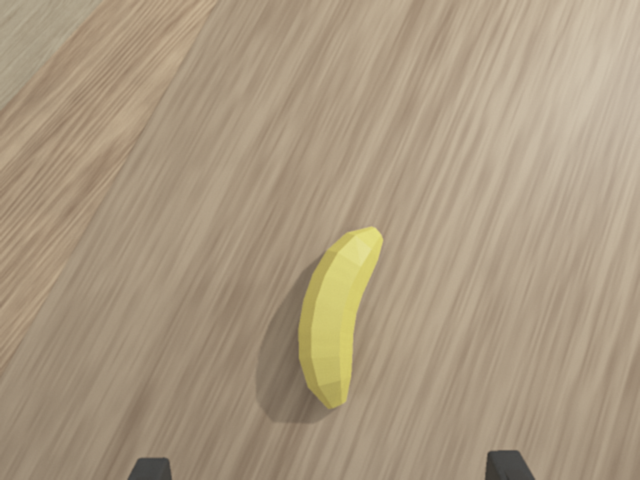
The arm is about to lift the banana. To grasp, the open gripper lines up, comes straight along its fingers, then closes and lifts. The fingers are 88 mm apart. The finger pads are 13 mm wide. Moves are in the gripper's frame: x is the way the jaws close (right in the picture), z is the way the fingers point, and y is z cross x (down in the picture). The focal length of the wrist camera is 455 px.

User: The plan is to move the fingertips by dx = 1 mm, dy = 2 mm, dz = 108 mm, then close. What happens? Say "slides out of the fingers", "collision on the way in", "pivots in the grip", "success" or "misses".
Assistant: success

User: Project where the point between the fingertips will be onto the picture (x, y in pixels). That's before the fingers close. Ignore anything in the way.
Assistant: (326, 313)

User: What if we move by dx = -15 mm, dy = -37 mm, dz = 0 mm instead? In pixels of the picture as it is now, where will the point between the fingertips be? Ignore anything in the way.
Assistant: (267, 361)

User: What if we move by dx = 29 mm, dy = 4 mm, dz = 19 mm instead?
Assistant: (417, 438)
